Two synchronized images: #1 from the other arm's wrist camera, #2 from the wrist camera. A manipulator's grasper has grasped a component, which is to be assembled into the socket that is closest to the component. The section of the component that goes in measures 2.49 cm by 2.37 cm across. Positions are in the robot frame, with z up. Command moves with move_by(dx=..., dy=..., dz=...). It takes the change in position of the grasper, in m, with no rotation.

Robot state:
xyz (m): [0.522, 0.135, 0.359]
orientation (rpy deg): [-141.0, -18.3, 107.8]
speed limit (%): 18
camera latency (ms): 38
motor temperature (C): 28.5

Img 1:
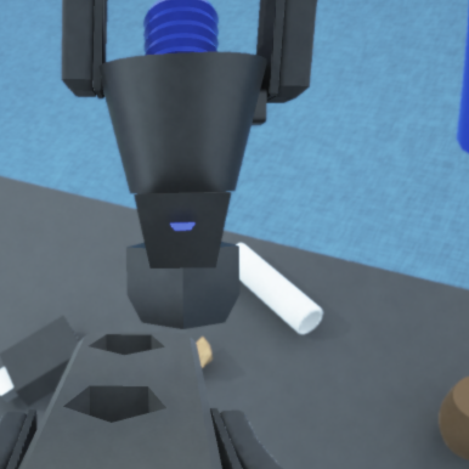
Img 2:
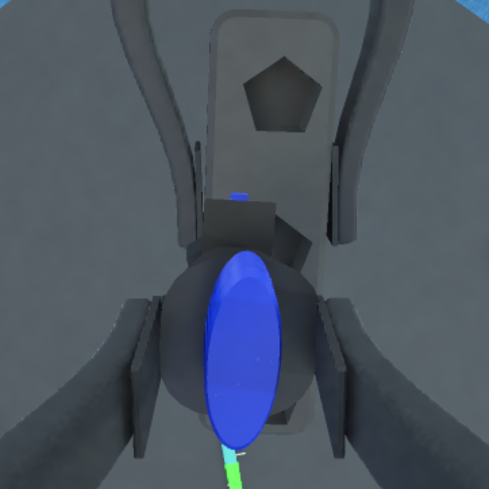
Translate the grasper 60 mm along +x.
move_by(dx=0.060, dy=0.000, dz=0.000)
